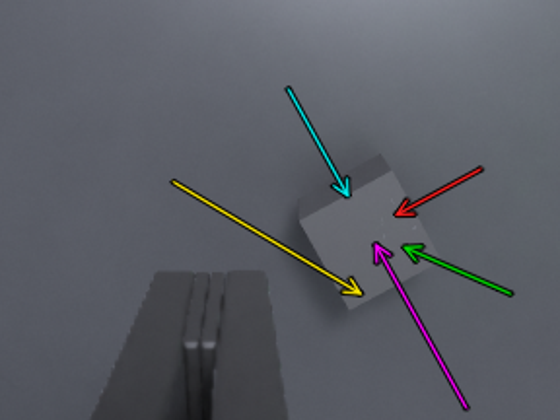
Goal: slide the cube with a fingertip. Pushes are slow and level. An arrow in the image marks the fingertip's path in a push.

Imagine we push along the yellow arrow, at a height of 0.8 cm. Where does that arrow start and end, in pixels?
From (173, 181) to (360, 293)

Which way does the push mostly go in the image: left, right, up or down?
right

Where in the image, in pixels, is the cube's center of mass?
(365, 228)

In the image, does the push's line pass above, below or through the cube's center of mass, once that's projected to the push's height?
Below it

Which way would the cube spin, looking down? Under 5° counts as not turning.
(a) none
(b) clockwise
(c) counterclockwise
c
